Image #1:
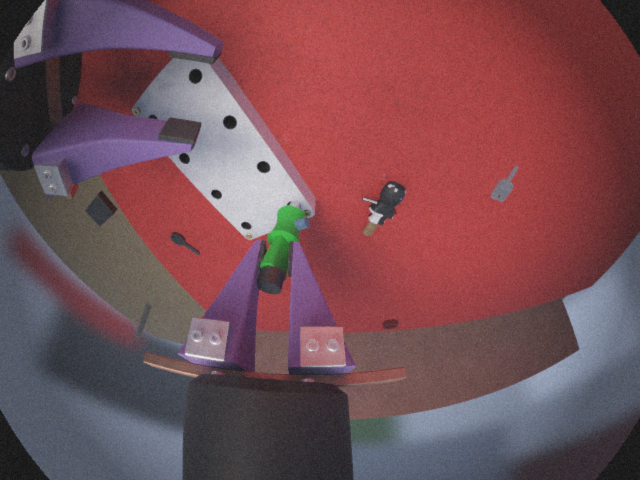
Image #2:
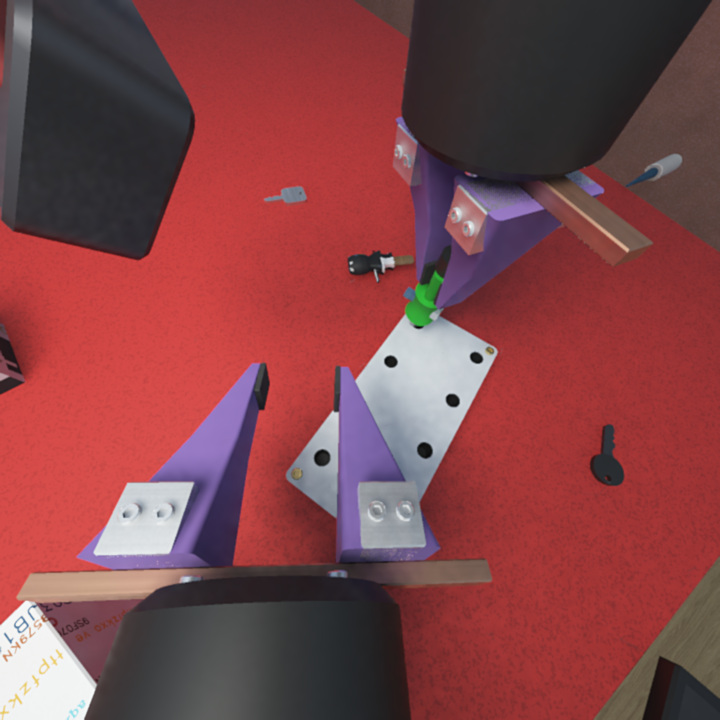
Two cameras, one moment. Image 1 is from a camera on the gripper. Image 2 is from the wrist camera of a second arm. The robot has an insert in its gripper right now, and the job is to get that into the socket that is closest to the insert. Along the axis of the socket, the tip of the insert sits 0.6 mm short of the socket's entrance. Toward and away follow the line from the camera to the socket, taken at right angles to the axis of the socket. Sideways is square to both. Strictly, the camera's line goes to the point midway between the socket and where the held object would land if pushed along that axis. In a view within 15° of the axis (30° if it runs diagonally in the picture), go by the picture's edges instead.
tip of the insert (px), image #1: (295,204)
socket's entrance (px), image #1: (292,206)
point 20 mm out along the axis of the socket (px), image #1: (289,224)
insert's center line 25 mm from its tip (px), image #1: (287,227)
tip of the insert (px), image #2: (414,321)
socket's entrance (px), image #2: (417,323)
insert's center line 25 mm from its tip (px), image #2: (425,304)
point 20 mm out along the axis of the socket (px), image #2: (425,307)
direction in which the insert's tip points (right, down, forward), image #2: [-0.13, 0.35, 0.93]
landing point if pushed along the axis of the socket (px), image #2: (413,322)
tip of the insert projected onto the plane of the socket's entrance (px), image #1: (295,203)
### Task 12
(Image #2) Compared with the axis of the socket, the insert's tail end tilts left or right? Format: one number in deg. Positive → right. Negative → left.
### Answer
+5
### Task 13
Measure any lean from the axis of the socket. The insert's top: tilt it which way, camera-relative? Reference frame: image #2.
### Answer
Away from the camera.
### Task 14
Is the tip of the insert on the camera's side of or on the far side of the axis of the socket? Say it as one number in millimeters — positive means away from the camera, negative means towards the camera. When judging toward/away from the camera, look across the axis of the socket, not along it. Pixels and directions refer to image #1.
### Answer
-2.6
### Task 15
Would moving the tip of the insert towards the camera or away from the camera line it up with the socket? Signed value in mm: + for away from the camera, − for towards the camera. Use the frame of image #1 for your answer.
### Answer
+2.6
